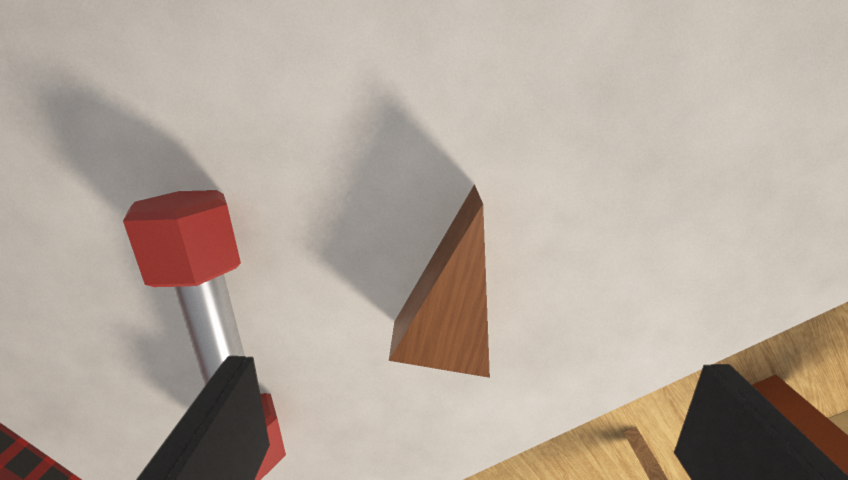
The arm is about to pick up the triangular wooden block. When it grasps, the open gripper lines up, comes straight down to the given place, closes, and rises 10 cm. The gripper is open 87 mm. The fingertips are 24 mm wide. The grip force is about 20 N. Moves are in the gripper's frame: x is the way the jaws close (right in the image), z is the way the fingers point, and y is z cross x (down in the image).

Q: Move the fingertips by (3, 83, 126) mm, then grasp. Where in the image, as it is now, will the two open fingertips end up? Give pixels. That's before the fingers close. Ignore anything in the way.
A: (374, 349) and (523, 351)

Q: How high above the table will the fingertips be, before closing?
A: 16 mm

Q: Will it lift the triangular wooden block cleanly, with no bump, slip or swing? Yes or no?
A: Yes

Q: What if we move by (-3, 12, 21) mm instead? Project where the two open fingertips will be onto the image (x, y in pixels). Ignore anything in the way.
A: (287, 378) and (614, 384)

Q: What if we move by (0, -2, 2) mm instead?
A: (266, 388) and (681, 395)
